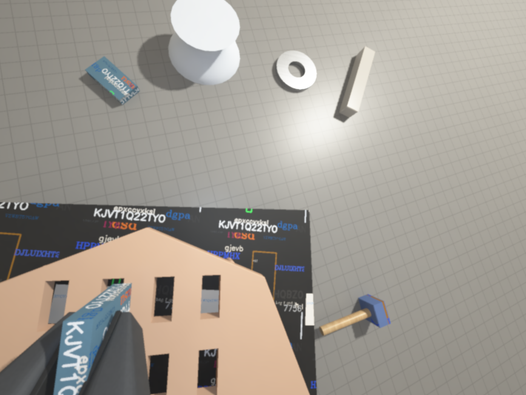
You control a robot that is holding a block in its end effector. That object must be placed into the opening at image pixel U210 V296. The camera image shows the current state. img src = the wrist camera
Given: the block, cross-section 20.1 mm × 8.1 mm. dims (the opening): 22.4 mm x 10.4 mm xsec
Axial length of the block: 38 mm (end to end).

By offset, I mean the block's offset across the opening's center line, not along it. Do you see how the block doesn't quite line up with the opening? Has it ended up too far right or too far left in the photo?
It's ended up too far left.
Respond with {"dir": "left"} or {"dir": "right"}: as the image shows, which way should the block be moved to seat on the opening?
{"dir": "right"}
